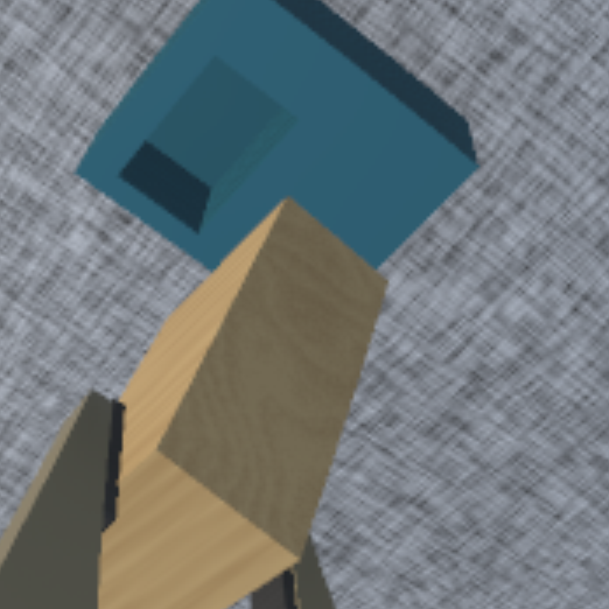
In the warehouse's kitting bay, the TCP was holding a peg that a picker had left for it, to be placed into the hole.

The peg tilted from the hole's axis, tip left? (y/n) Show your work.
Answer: Tip at x=272, y=301
50 mm back along its center line: x=194, y=468
If it were straight, that would be at x=248, y=465
The difference has a component of 51.0 px left
At about 6.31 px/mm, that's 51.0 / 6.31 = 8.1 mm
Its rear end leans asin(8.1 / 50) = 9° that way, so its tip points right
Answer: no
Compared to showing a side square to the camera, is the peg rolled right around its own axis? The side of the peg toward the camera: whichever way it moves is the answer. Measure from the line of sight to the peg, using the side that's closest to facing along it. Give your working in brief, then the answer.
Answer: Across its tip, its midline runs from x=223, y=260 to x=321, y=341
Square to the camera, that would run from x=214, y=274 to x=331, y=328
So it's rolled about 18° right
Answer: yes
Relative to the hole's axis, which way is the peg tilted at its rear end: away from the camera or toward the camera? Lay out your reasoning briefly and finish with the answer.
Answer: If it were straight, the peg would be seen about 31° from end-on
It's seen about 36° from end-on
Its rear end leans 36 - 31 = 5° away from the camera, so its tip points toward the camera
Answer: away
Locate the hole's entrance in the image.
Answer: x=206, y=148
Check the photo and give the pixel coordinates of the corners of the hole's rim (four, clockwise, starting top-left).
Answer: x=215, y=55, x=299, y=119, x=198, y=234, x=117, y=175
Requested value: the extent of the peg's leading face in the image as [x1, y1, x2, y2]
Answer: [166, 195, 388, 394]
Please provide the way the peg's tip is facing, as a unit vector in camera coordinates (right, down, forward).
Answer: [0.31, -0.54, 0.78]
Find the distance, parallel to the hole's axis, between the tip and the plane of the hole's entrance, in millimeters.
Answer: 65.1 mm
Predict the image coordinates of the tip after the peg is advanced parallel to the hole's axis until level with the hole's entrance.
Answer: x=291, y=166
